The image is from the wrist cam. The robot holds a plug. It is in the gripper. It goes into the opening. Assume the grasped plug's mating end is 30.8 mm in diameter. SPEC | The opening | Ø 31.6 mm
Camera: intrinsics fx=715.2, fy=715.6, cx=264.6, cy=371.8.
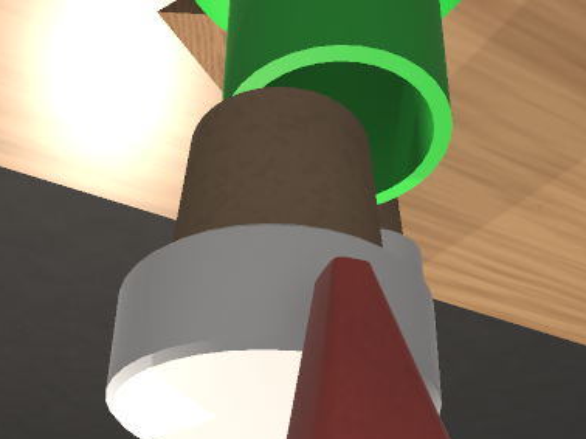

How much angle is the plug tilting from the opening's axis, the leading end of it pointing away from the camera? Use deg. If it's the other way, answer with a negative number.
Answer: 0

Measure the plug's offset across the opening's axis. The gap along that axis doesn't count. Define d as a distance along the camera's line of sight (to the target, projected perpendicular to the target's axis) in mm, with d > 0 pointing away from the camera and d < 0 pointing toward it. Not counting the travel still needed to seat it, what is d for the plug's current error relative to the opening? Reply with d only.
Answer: -3

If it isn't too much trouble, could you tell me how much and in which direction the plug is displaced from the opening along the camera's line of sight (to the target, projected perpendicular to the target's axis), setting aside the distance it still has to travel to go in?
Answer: 3 mm toward the camera
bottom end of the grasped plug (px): (279, 156)
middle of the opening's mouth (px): (334, 140)
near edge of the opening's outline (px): (338, 61)
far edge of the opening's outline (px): (331, 202)
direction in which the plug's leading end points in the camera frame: [0.03, -0.91, 0.42]
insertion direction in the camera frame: [0.03, -0.91, 0.42]
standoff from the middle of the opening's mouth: 6 mm
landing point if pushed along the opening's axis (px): (280, 129)
